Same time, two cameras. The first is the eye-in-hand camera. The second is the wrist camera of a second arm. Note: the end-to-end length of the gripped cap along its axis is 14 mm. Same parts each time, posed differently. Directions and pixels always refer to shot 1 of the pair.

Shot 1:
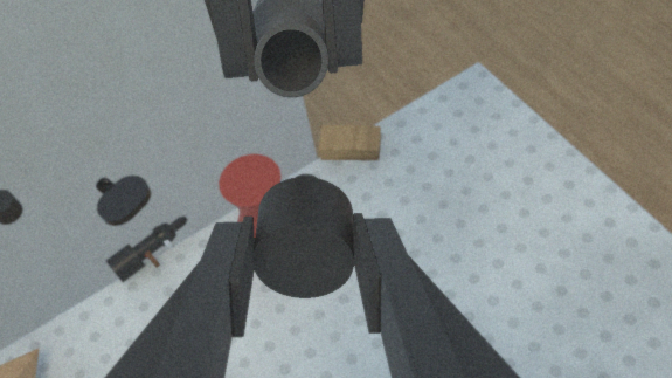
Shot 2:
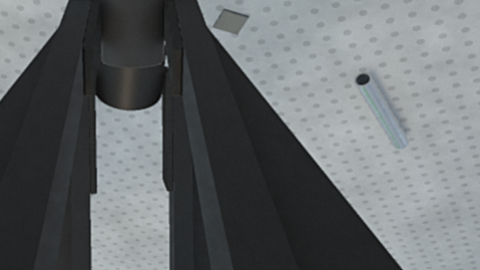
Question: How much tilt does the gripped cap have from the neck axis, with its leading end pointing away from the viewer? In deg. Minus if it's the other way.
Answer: -17.8
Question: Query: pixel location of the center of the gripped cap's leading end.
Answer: [305, 213]
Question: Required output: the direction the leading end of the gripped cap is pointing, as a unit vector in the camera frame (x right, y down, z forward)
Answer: [0.03, -0.67, 0.74]

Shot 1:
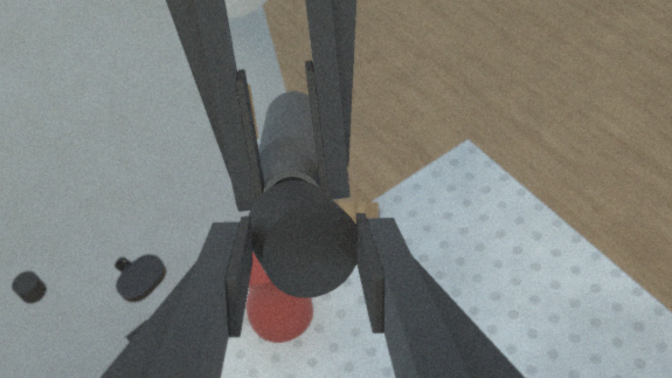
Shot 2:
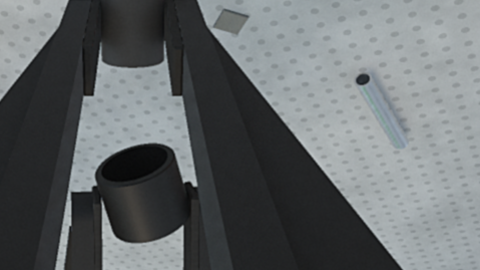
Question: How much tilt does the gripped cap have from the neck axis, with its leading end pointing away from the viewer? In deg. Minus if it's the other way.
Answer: -1.6
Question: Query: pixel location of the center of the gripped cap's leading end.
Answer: [291, 225]
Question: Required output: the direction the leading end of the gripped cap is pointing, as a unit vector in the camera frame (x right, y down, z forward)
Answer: [-0.29, -0.36, 0.89]

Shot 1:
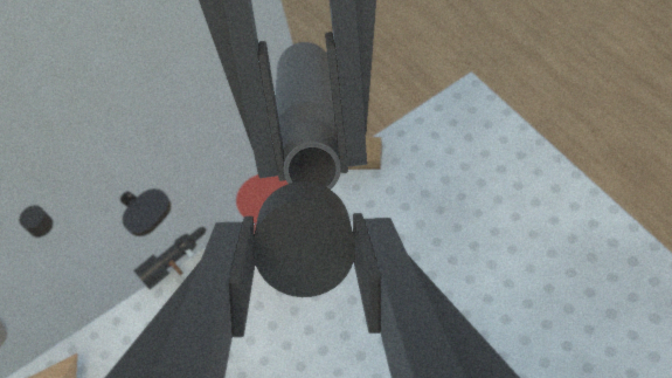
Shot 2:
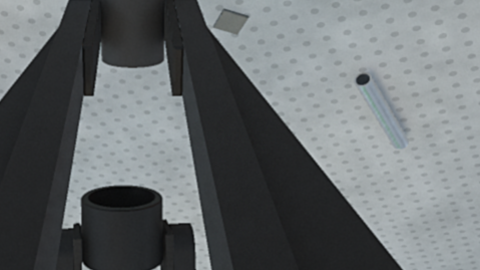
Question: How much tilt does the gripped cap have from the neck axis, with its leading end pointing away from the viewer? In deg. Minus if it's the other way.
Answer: +7.9
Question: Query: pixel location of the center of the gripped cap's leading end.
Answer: [303, 226]
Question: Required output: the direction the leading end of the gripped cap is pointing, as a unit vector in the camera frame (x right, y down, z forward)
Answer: [-0.01, -0.32, 0.95]

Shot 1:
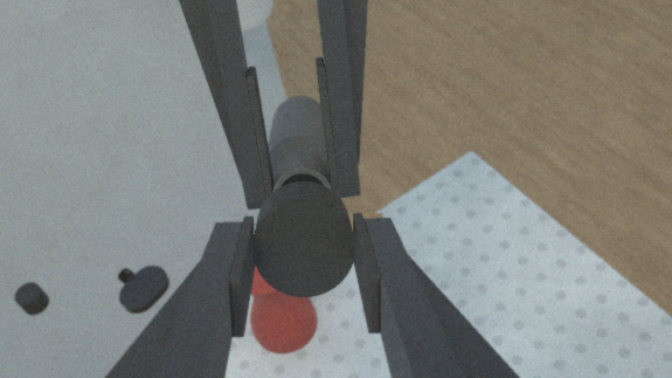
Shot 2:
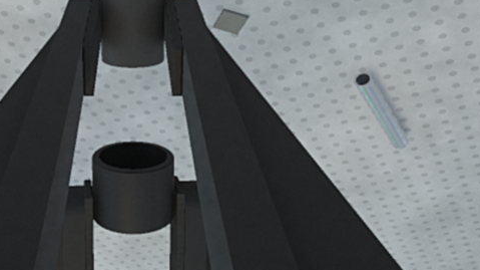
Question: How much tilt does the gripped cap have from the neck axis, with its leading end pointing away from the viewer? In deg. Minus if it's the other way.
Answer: 0.0
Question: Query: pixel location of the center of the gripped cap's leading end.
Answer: [303, 226]
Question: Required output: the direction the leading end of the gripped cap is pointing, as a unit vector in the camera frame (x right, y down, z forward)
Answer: [-0.01, -0.32, 0.95]
